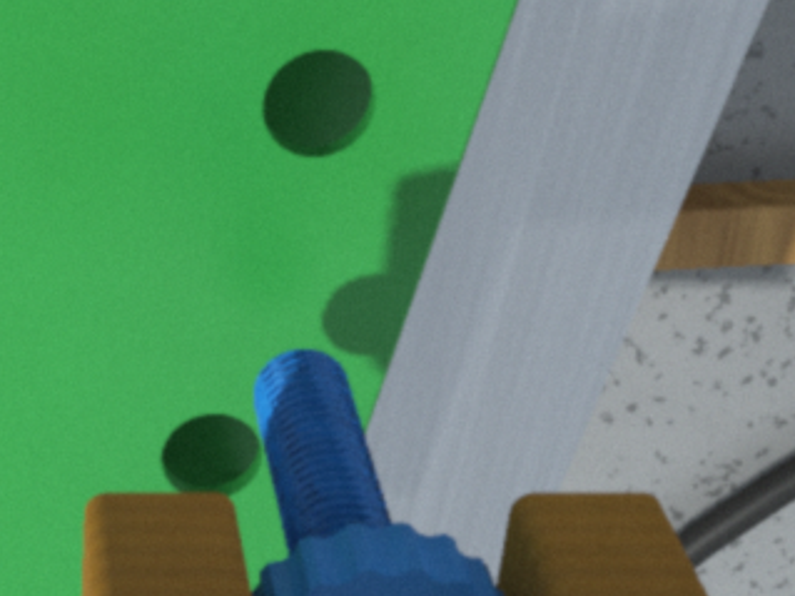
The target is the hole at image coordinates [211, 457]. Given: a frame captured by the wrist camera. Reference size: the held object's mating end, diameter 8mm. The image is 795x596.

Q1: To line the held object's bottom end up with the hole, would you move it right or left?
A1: left
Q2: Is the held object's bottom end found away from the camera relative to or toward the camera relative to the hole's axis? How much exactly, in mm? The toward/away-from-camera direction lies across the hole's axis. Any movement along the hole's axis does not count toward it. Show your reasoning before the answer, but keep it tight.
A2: Tip at [300, 388], hole at [211, 457]
Gap along the axis ≈ 10.8 mm
Pushed straight in, it lands at [283, 327]
Its miss has a component of 110.7 px toward the camera
Scale that way ≈ 9.63 px/mm
Offset = 110.7 / 9.63 = 11.5 mm
Answer: 11.5 mm toward
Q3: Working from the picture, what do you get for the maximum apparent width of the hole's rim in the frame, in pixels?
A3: 101
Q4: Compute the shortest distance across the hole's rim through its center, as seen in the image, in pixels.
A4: 85
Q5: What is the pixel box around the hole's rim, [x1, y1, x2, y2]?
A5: [161, 413, 261, 499]
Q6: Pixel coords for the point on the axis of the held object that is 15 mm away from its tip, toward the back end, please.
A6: [325, 484]
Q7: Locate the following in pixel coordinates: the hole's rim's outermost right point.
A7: [261, 446]
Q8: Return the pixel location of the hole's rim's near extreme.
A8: [201, 415]
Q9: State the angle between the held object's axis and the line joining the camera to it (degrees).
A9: 31
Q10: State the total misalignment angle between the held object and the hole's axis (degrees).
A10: 0
